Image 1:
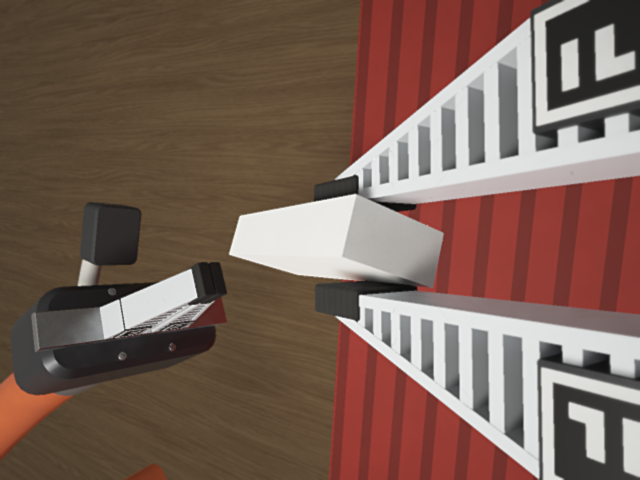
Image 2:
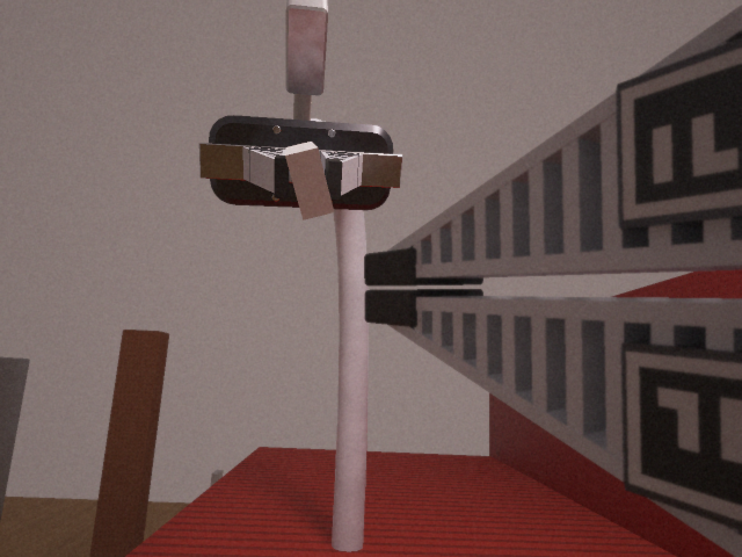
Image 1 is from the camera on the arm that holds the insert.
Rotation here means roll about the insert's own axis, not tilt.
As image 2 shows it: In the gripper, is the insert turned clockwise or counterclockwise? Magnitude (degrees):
counterclockwise, 17°
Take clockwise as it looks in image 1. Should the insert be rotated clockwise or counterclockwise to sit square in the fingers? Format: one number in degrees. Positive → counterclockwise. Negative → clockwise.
+17
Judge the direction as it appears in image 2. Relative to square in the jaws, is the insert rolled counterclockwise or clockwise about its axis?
counterclockwise
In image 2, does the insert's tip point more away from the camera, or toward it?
toward
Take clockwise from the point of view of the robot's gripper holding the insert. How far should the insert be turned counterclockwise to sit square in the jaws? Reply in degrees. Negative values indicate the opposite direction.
+17
